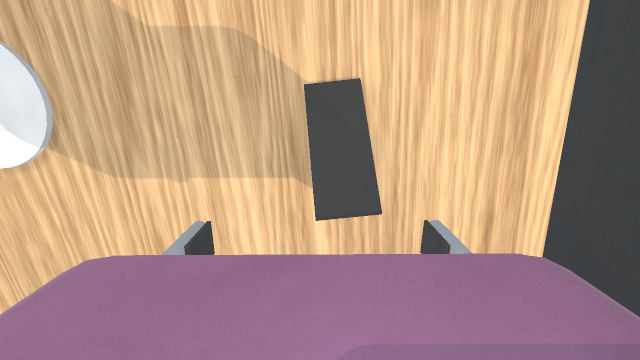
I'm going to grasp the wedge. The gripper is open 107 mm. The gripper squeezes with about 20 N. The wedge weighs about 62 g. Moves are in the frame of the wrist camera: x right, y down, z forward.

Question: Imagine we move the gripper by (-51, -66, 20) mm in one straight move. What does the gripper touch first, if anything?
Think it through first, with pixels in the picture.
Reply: Path of the gripper's tip: (317, 236) to (230, 116)
Height above the table: 57 mm to 19 mm
After 34 mm, a finger hits the wedge at (378, 200).
Answer: The wedge

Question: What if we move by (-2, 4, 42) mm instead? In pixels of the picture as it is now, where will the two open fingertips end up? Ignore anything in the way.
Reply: (235, 230) and (395, 229)

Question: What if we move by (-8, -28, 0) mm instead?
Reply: (197, 182) and (405, 182)
